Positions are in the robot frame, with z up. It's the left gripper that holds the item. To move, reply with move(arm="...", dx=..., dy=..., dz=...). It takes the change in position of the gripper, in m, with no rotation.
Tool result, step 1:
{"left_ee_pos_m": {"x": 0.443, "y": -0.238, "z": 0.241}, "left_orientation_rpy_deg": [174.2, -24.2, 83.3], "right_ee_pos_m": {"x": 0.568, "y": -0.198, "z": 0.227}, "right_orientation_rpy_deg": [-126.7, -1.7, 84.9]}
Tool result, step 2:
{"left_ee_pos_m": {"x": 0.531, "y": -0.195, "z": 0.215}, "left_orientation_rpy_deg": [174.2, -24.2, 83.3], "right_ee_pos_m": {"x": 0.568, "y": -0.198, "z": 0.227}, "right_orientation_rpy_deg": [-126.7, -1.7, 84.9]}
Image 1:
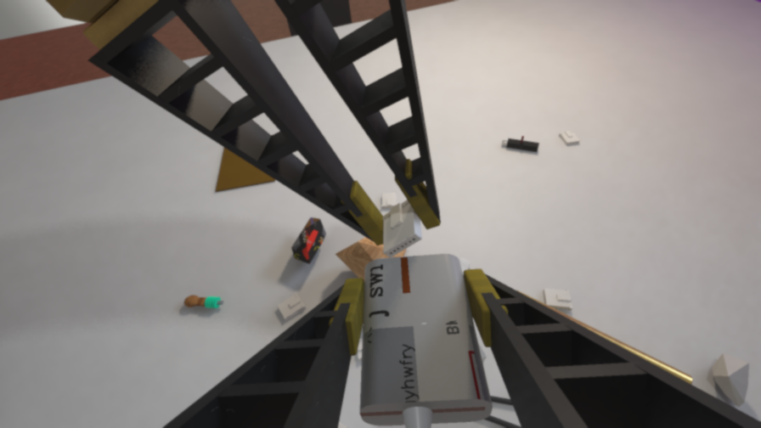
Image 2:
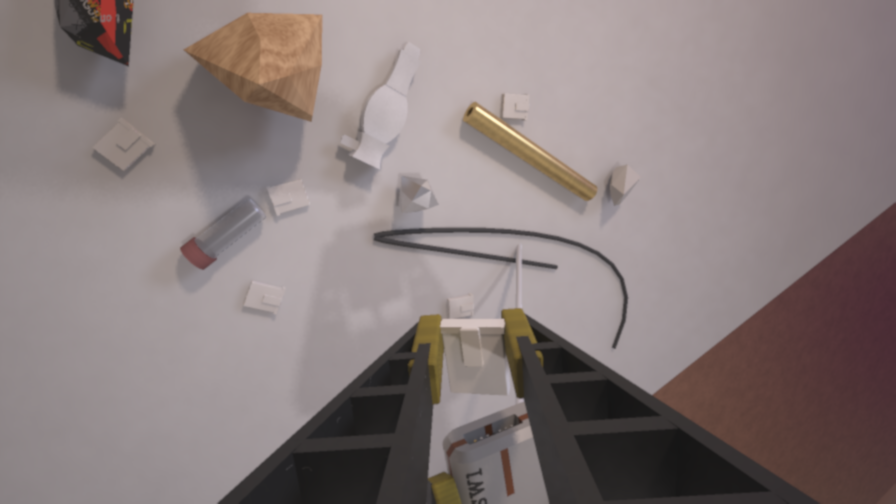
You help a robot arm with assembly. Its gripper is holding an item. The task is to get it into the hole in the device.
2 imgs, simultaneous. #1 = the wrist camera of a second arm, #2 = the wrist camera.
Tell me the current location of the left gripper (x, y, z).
{"x": 0.531, "y": -0.195, "z": 0.215}
